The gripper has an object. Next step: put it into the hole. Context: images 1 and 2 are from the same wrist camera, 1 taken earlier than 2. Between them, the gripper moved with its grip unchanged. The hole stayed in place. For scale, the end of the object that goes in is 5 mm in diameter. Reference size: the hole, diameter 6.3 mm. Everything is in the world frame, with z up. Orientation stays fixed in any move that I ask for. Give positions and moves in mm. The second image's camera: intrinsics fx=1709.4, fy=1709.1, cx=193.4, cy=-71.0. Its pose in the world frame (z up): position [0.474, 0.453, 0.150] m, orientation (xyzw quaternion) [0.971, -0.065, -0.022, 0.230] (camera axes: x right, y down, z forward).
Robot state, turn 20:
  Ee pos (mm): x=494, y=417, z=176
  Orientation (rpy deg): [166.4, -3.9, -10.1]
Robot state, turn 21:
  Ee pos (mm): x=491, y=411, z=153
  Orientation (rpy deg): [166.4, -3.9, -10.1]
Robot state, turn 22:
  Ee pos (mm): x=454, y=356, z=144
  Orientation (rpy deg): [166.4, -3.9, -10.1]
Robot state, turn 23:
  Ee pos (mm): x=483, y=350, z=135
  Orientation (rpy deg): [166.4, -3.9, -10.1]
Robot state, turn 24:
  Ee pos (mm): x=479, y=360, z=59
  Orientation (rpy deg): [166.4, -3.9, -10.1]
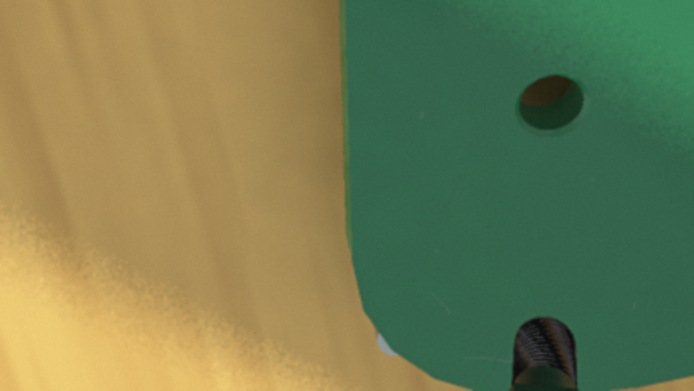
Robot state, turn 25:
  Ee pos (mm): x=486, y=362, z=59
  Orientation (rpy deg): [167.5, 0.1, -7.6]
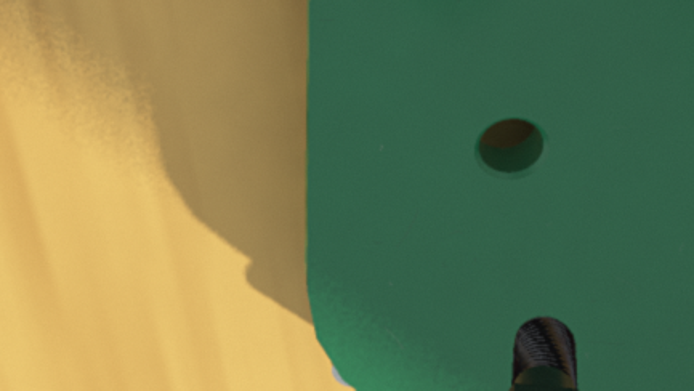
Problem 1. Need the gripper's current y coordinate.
362

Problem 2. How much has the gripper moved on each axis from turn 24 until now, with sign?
x=7, y=2, z=0

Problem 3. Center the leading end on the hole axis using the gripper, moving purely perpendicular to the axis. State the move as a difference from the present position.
x=2, y=-1, z=0
